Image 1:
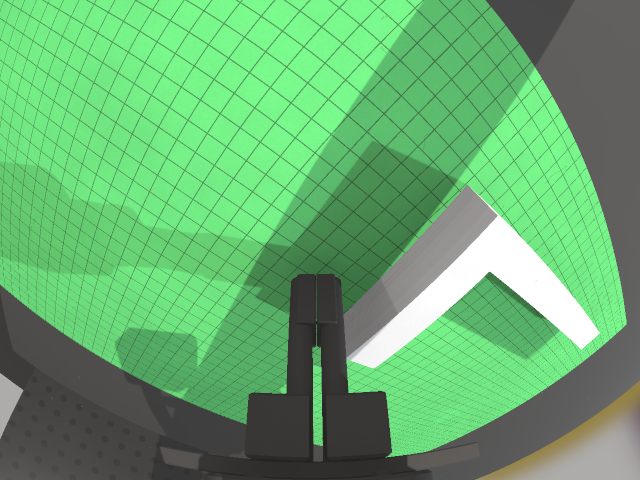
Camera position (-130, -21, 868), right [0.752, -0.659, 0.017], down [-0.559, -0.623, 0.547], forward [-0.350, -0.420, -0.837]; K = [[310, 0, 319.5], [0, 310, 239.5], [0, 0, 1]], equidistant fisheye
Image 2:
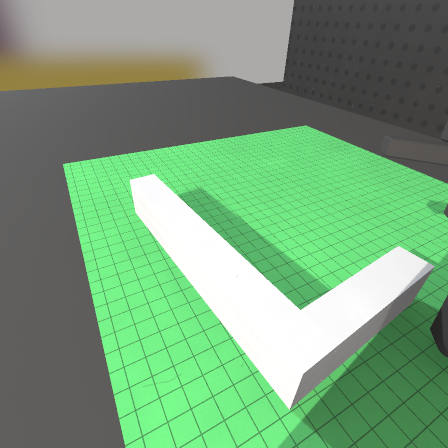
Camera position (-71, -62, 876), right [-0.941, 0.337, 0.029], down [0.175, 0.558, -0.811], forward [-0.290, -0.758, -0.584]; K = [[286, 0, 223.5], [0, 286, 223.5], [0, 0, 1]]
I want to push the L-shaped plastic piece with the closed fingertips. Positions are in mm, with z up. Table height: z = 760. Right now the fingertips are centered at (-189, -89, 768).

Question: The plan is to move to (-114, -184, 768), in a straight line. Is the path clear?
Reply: No.

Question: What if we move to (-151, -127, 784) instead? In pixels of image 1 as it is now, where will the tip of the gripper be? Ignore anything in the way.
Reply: (444, 315)

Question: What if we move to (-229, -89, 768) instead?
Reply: (256, 327)
